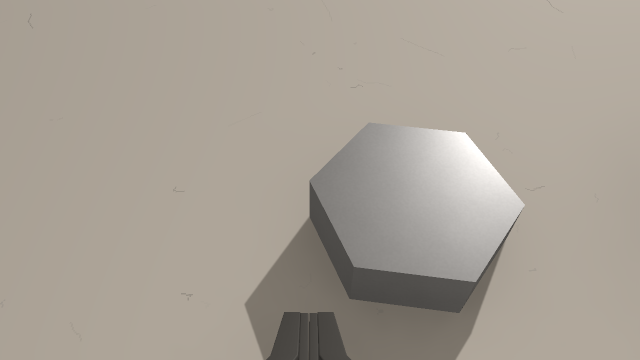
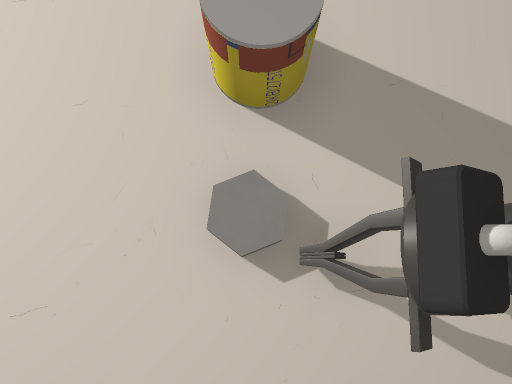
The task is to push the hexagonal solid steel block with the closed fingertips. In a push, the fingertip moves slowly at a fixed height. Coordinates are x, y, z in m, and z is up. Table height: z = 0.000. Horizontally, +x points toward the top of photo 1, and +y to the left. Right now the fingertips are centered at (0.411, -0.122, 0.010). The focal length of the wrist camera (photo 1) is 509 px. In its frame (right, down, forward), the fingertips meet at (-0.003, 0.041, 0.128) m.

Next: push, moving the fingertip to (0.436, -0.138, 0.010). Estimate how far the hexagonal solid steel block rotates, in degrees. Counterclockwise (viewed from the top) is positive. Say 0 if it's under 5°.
0

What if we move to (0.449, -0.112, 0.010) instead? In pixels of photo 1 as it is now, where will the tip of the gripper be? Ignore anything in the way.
(276, 217)
